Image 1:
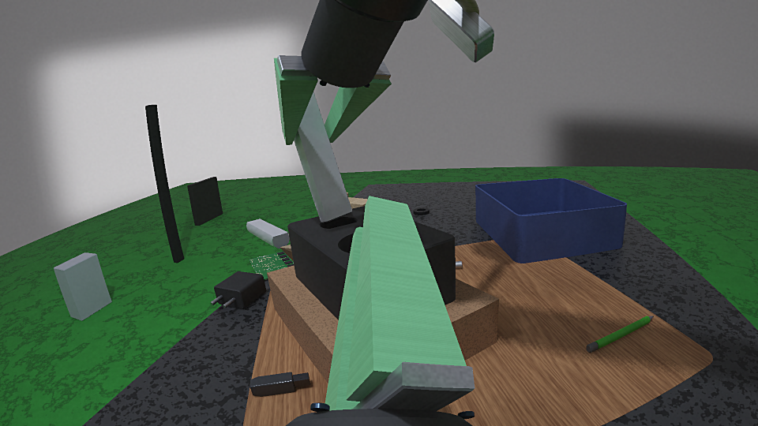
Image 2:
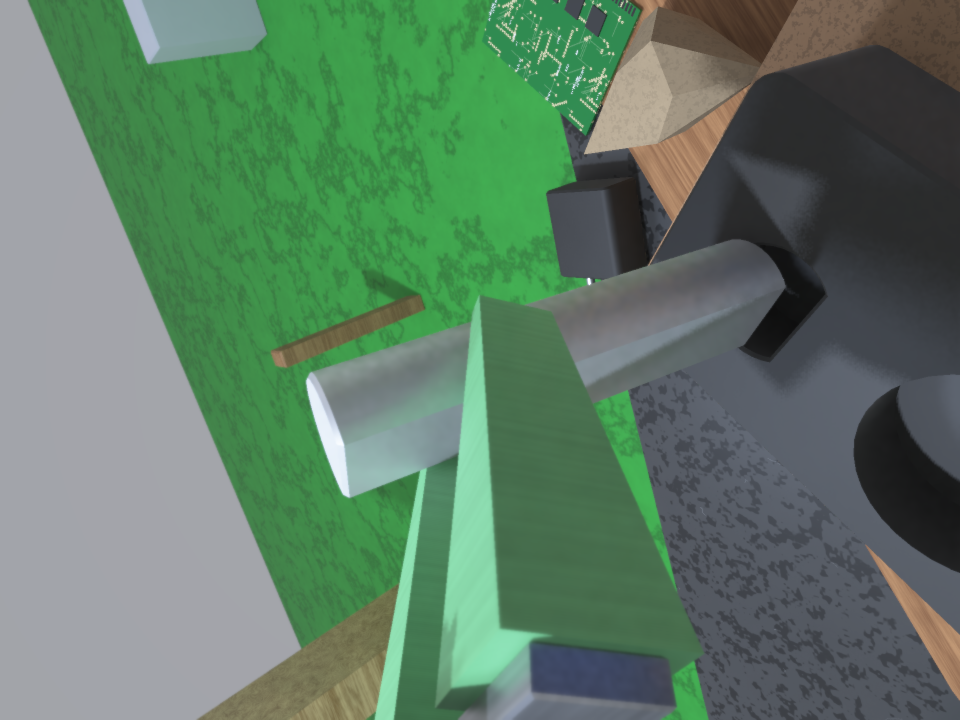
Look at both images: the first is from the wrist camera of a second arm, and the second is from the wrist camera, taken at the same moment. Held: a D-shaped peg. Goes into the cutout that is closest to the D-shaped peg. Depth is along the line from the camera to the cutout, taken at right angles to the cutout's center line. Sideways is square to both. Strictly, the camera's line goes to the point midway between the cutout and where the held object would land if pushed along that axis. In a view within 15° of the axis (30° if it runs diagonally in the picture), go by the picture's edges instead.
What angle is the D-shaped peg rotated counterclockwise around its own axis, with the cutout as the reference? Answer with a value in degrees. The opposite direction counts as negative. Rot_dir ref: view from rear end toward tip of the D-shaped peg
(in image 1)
-0.1
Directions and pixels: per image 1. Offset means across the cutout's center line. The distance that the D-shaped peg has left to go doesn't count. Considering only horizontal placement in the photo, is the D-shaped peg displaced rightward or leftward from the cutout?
It's displaced leftward.
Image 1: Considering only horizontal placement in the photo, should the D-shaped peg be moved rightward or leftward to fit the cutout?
It should be moved rightward.
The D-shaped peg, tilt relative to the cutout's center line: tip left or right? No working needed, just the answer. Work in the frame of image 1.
Right
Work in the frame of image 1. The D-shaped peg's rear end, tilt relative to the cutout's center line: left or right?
Left
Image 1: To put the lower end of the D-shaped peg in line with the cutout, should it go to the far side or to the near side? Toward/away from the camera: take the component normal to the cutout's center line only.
Near side
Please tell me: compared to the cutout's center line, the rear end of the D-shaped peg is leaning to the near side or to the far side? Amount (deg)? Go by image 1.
Far side, 8.3°
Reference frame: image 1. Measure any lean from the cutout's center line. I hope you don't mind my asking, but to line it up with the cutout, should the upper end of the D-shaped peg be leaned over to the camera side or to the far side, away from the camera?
Camera side
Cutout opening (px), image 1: (338, 222)
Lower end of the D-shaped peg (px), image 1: (337, 217)
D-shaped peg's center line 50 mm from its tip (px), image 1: (319, 164)
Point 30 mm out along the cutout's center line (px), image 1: (334, 189)
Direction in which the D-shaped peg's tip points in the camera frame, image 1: [0.30, 0.94, 0.15]
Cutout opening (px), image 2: (765, 304)
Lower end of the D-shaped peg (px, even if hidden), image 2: (746, 293)
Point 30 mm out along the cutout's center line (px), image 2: (701, 344)
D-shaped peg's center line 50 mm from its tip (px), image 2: (591, 348)
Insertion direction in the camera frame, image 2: [0.75, -0.37, 0.54]
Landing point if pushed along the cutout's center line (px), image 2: (753, 288)
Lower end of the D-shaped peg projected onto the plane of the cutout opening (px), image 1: (337, 221)
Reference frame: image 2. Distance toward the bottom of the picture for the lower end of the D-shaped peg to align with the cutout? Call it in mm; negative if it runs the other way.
5
